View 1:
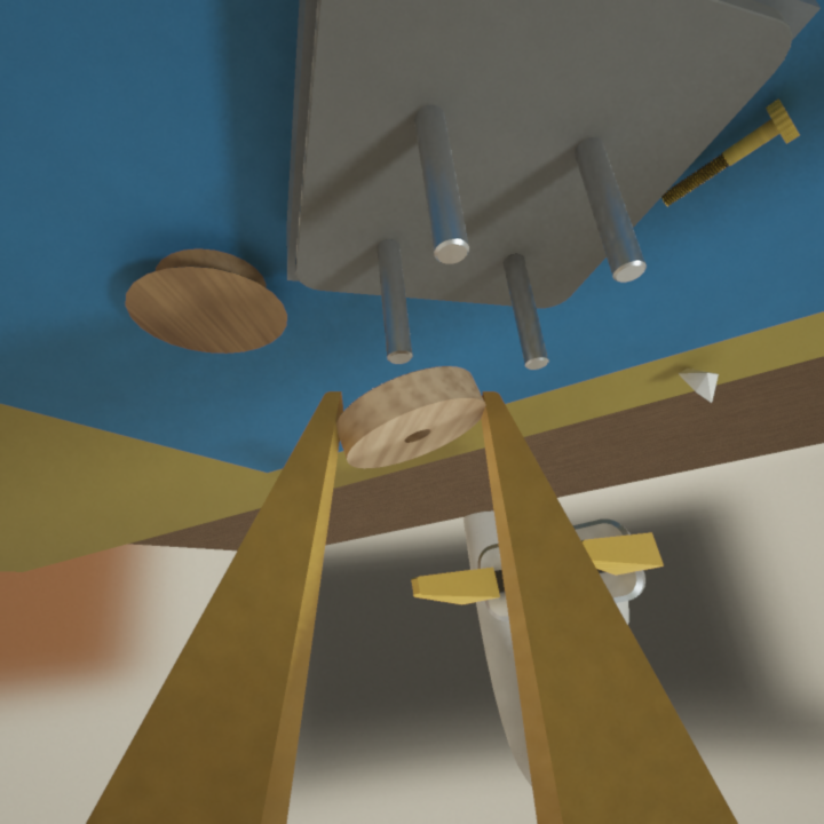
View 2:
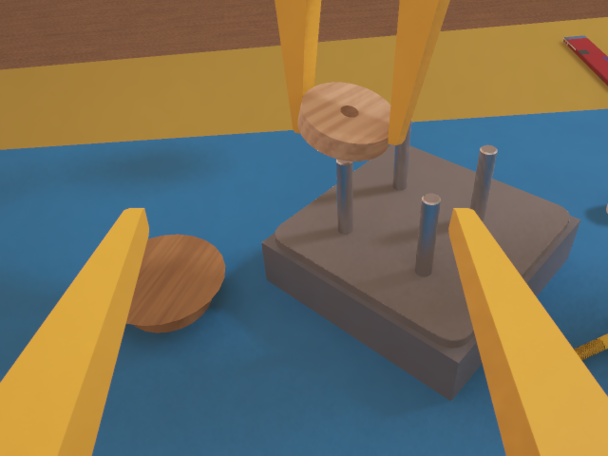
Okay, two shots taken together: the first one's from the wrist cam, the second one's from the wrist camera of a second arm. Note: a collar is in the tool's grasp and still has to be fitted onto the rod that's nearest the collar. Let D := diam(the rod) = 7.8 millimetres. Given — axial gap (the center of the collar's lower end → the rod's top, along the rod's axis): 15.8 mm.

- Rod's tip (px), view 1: (400, 358)
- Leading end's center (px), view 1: (405, 405)
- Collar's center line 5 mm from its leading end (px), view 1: (411, 420)
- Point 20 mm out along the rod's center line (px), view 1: (406, 419)
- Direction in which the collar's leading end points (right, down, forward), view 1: [-0.36, -0.87, 0.34]
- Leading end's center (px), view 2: (344, 129)
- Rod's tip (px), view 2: (344, 159)
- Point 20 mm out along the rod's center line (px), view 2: (343, 121)
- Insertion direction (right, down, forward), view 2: [0.06, 0.75, 0.65]
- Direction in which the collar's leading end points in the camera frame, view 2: [-0.16, 0.65, 0.74]
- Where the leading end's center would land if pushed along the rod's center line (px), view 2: (344, 159)
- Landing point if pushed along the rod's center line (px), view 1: (400, 358)
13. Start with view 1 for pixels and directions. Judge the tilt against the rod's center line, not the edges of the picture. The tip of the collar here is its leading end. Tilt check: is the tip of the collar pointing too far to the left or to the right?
left
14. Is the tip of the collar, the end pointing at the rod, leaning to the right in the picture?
No
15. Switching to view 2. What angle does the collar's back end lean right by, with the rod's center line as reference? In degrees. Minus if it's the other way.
+13
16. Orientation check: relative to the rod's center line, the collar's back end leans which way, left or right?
Right
